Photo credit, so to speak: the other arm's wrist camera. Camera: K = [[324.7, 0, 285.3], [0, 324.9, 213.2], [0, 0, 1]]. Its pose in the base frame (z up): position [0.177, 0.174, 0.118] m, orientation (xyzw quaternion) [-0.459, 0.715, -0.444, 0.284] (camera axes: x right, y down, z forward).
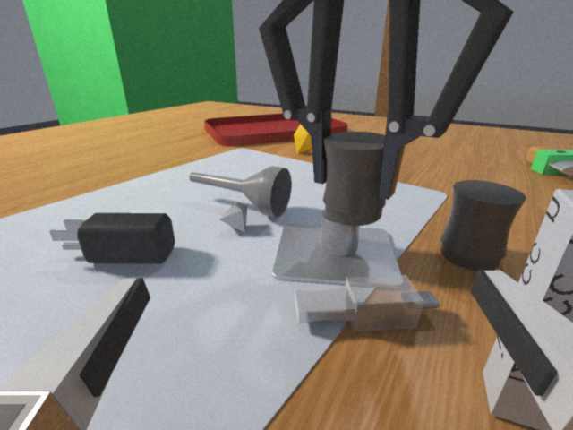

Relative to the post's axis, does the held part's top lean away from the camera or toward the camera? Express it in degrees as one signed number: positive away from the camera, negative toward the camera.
-2
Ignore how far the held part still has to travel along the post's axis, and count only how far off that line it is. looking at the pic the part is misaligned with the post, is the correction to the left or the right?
to the left
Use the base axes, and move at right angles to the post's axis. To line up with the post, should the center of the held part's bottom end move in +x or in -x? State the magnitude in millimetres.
6.8 mm +x
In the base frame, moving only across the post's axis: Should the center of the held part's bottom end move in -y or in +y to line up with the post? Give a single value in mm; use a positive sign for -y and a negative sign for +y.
-3.2
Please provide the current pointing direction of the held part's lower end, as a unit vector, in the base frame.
[0.01, -0.05, -1.00]
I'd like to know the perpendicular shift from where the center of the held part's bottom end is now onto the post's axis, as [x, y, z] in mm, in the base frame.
[6.8, 3.2, 0.0]
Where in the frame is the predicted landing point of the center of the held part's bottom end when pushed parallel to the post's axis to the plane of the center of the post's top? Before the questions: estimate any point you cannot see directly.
(352, 217)
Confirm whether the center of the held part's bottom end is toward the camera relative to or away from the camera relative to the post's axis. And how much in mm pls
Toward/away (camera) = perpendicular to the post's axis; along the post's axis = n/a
3.6 mm toward
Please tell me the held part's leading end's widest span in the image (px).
57
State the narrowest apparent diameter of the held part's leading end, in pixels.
26
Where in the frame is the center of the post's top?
(341, 214)
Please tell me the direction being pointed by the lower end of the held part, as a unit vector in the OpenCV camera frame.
[0.04, 0.88, 0.47]
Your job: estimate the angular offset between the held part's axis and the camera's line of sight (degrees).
62
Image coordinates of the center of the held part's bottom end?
(353, 212)
